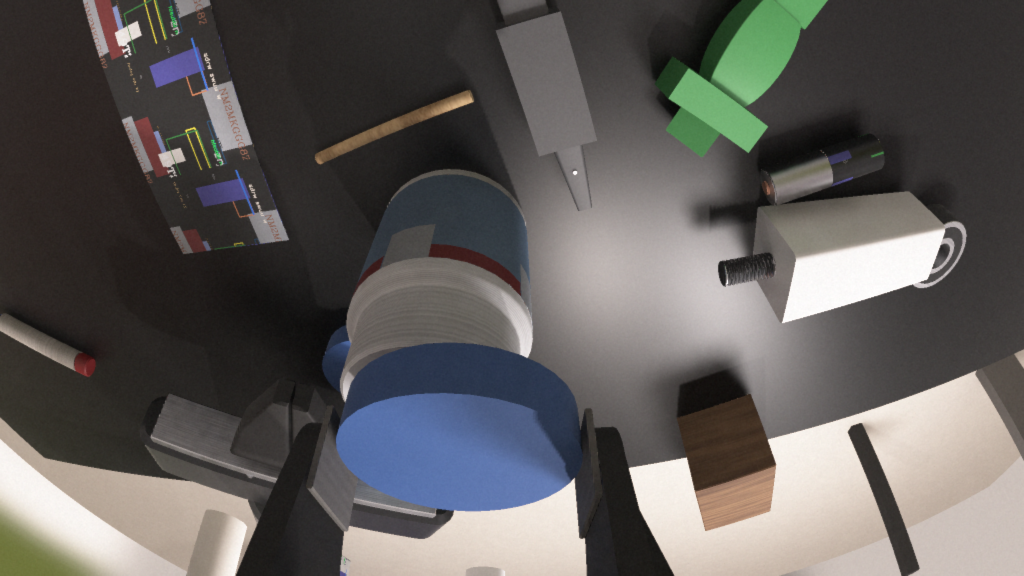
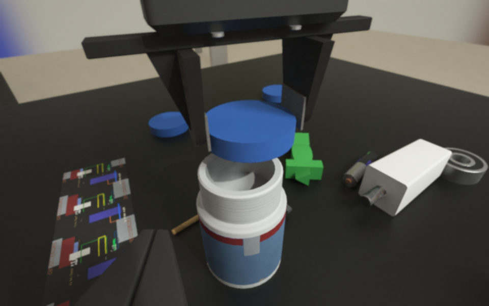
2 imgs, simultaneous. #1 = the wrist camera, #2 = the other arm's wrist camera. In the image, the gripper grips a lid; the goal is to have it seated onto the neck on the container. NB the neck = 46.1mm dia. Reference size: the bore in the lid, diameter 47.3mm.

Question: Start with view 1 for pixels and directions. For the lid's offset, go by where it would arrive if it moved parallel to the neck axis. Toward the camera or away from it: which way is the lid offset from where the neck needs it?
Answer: Toward
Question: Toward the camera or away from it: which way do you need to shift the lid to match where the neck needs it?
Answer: Away
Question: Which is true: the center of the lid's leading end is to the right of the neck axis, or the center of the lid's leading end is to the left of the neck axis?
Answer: right
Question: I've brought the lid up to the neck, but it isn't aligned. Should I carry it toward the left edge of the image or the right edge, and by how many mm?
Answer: The left edge, 7.8 mm
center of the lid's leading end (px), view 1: (461, 419)
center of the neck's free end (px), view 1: (429, 405)
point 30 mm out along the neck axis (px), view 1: (415, 516)
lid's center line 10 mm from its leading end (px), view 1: (458, 459)
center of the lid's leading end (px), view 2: (249, 136)
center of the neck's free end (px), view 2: (240, 167)
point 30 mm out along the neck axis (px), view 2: (238, 116)
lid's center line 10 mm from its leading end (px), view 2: (248, 120)
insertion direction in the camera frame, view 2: [0.02, 0.82, 0.57]
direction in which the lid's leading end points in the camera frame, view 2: [0.02, 0.82, 0.57]
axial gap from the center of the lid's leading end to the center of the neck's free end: 11.0 mm
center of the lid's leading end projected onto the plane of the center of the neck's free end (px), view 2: (249, 153)
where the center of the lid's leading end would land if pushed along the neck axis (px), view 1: (464, 379)
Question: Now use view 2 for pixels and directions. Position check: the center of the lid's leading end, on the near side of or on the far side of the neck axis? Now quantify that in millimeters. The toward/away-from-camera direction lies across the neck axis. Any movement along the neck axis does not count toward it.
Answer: far side, 13.4 mm
